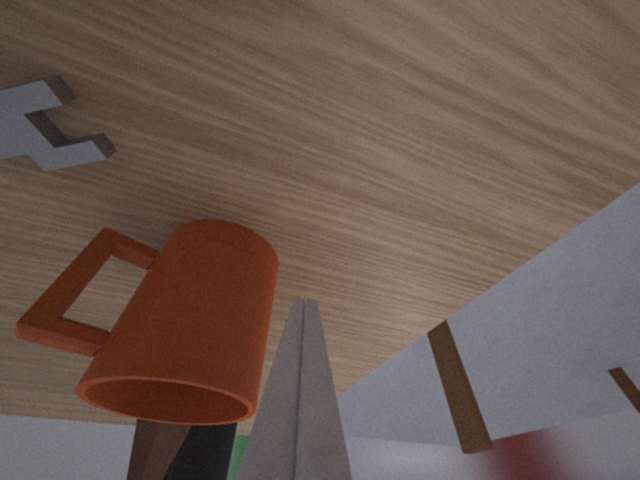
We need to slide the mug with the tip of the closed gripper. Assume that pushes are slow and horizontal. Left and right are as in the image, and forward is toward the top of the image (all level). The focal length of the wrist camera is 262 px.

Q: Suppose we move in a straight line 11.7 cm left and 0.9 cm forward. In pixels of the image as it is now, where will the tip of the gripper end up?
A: (17, 288)

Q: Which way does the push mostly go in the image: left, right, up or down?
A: left

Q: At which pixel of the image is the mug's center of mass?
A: (197, 304)

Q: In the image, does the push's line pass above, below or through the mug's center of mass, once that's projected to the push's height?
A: Above it

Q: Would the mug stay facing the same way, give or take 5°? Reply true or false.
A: false

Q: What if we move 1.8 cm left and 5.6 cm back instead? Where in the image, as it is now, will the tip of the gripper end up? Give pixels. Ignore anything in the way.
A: (278, 357)

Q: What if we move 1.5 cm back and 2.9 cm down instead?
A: (309, 272)

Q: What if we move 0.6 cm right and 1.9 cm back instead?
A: (318, 326)
